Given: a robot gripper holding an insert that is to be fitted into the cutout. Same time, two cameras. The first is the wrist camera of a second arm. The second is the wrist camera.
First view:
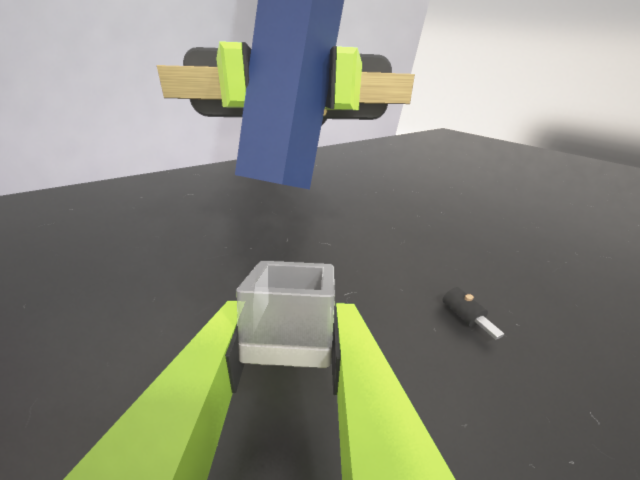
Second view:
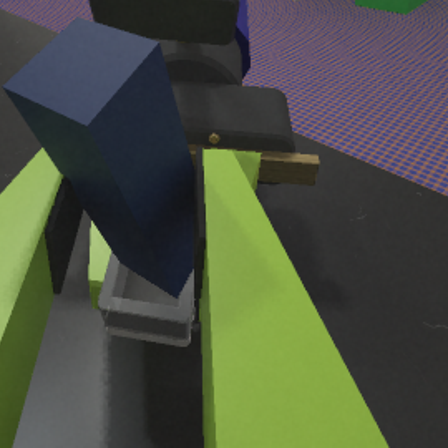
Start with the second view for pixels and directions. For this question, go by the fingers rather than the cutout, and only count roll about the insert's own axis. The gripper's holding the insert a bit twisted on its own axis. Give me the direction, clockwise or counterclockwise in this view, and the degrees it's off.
Clockwise, 30°

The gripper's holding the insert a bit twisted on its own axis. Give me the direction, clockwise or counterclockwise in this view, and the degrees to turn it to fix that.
Counterclockwise, 30°

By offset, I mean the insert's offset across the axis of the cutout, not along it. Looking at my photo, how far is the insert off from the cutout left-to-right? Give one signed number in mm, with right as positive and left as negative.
+4.9 mm

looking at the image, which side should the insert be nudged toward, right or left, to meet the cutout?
left

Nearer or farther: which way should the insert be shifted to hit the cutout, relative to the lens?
Farther

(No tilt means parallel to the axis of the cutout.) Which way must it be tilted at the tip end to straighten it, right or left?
left

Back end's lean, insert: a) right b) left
b

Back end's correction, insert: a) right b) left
a

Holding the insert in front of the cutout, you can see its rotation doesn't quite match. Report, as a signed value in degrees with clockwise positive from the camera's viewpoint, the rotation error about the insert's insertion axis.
+23 degrees

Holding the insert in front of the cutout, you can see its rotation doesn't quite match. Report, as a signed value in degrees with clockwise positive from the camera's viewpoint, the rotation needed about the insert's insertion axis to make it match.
-23 degrees
